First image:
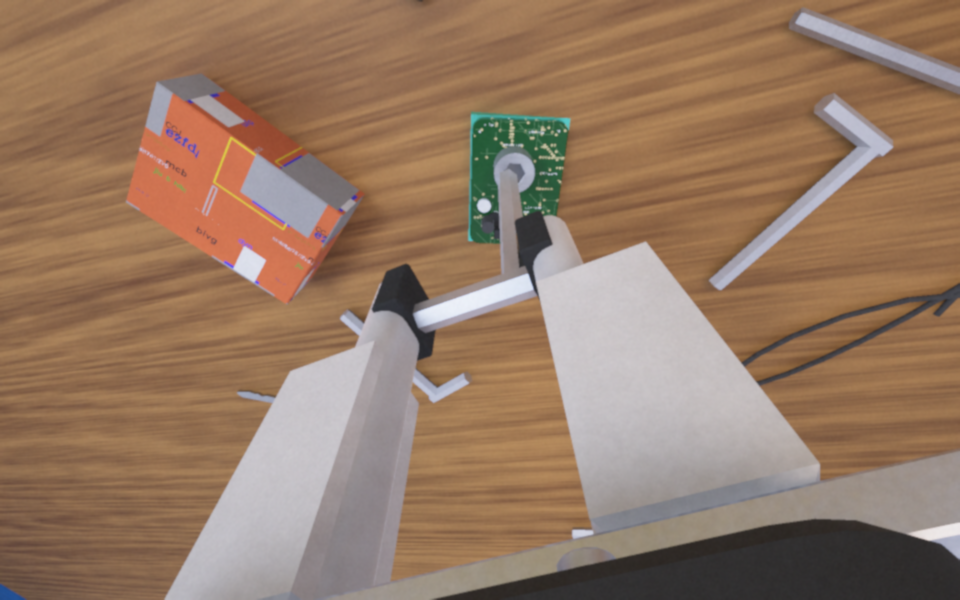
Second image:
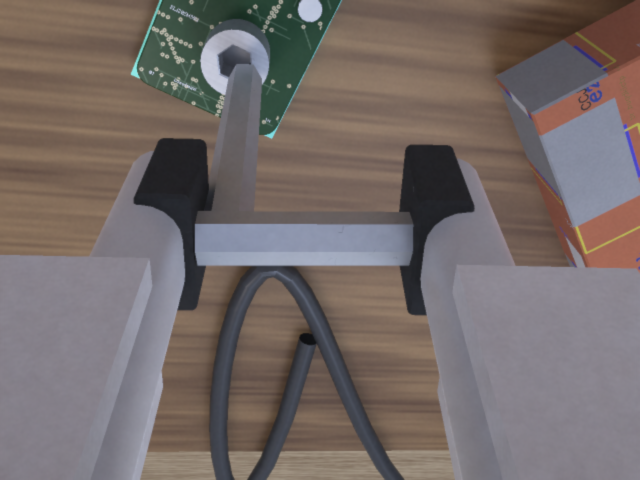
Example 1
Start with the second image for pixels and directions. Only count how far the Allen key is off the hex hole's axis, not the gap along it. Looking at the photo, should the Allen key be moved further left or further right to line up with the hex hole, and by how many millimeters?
Further left, 3.0 mm
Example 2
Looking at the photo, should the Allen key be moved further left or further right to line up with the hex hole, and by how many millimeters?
Further left, 3.0 mm
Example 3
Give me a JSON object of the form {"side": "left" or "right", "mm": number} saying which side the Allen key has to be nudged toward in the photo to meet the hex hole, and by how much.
{"side": "left", "mm": 3.0}
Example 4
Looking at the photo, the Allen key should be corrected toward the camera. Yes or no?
Yes
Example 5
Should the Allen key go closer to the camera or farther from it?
Closer
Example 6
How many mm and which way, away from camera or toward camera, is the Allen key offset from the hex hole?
0.7 mm away from the camera.
